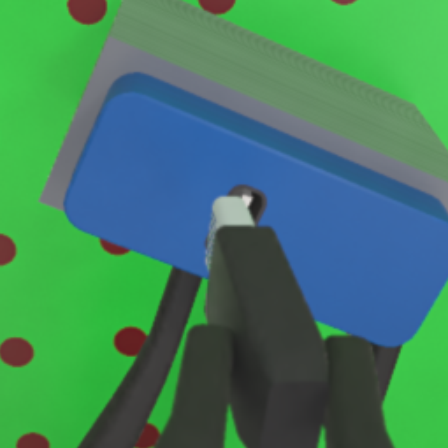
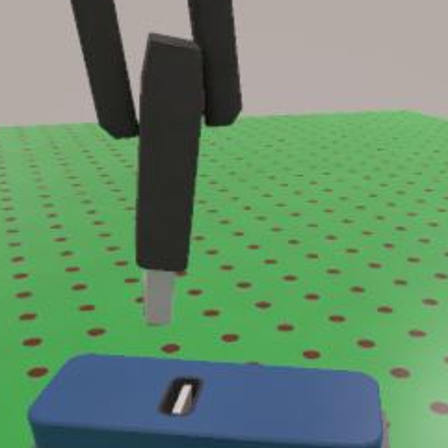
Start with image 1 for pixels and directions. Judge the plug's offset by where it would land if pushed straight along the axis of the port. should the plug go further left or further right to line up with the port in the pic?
further right
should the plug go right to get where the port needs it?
yes
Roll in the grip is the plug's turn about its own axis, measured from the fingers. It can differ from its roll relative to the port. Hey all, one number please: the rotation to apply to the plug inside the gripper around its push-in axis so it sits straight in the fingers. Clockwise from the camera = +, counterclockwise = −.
-4°
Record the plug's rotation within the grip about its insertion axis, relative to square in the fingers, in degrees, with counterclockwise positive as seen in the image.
-4°
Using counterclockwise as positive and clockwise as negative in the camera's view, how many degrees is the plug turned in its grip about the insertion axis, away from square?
-4°
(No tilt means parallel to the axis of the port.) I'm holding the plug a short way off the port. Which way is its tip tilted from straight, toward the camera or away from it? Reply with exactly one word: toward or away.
toward
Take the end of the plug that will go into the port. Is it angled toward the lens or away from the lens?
Toward the lens
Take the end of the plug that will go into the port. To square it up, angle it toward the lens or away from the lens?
Away from the lens
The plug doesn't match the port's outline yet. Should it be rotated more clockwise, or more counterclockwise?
It should be rotated more clockwise.
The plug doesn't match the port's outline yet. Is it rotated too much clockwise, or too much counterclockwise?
It's rotated too much counterclockwise.
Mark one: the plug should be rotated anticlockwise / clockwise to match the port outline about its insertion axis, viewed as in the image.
clockwise
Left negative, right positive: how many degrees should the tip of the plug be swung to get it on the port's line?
8°
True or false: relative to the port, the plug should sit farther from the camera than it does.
True
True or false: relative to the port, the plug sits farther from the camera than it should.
False
